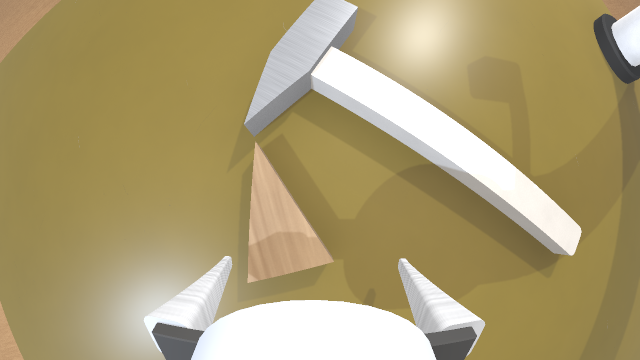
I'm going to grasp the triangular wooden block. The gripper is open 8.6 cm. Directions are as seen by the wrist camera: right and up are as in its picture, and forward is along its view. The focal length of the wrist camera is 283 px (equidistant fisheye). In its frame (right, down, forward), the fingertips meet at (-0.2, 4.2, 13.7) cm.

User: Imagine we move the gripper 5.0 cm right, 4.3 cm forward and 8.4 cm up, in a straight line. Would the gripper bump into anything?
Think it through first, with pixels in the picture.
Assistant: Path of the gripper's tip: (315, 264) to (390, 116)
Height above the table: 2.0 cm to -1.3 cm
After 1.9 cm, a finger hits the triangular wooden block at (249, 240).
Answer: Yes.

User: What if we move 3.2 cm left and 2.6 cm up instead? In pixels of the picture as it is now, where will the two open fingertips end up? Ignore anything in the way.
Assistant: (175, 209) and (337, 214)
